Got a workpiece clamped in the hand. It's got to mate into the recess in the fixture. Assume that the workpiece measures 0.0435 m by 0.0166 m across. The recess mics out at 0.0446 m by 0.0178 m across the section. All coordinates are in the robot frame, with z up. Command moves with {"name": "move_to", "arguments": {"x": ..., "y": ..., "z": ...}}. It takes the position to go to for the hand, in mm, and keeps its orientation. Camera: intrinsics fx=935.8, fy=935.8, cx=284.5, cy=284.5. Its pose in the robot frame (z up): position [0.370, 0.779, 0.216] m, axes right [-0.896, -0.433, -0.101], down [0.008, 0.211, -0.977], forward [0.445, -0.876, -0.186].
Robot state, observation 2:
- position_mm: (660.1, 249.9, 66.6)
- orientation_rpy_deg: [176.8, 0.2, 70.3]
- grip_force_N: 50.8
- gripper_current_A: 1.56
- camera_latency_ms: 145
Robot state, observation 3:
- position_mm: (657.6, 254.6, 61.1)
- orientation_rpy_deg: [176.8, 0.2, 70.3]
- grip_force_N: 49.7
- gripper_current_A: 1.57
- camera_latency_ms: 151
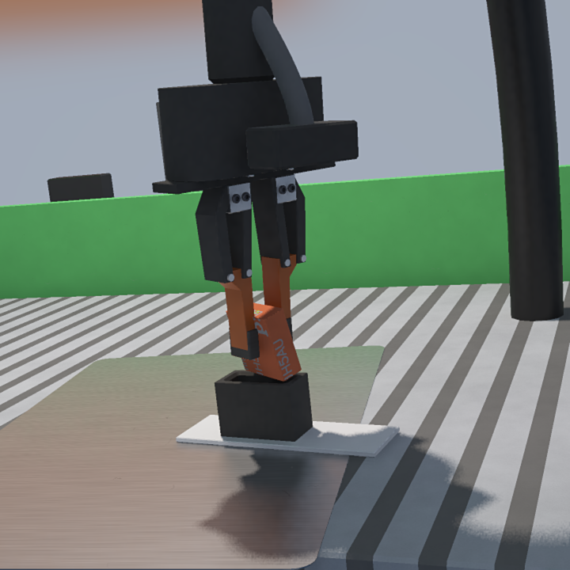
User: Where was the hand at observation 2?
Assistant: (660.1, 249.9, 66.6)
